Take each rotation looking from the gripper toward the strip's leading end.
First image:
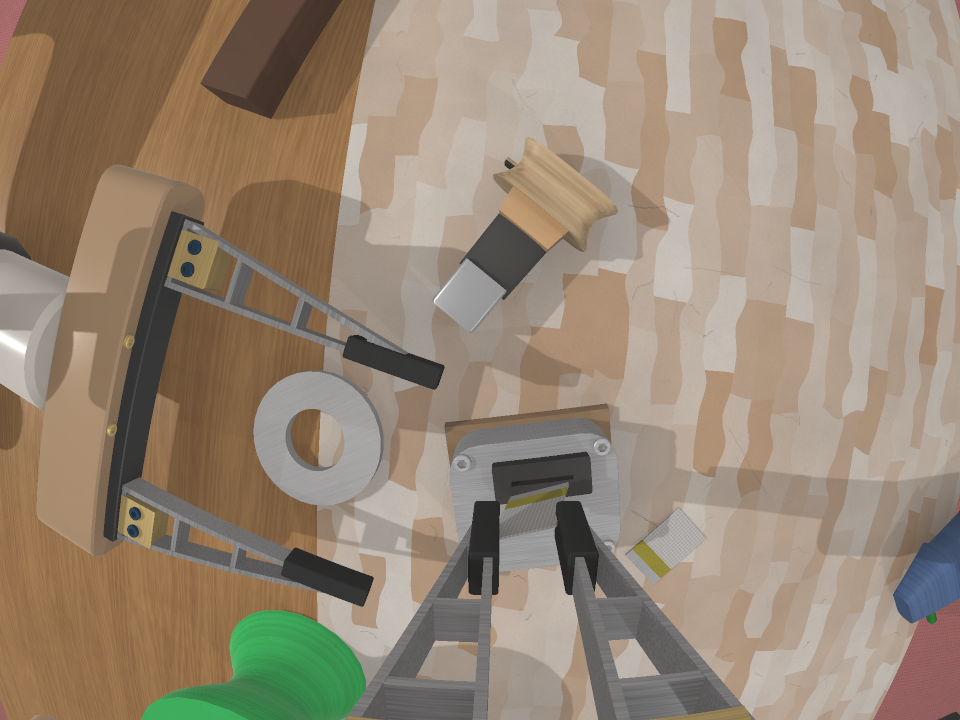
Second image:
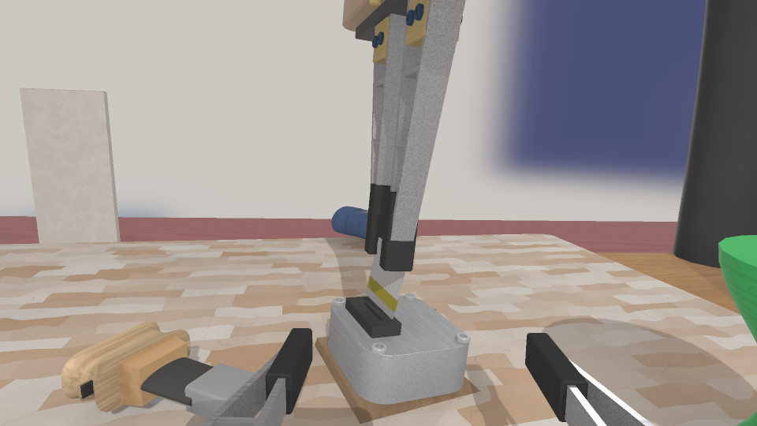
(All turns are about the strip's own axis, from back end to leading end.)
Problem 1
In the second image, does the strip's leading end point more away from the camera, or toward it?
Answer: away
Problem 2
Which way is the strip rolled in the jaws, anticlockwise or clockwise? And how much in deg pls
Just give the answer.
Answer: 21 degrees anticlockwise
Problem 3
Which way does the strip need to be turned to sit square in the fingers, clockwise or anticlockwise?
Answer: clockwise
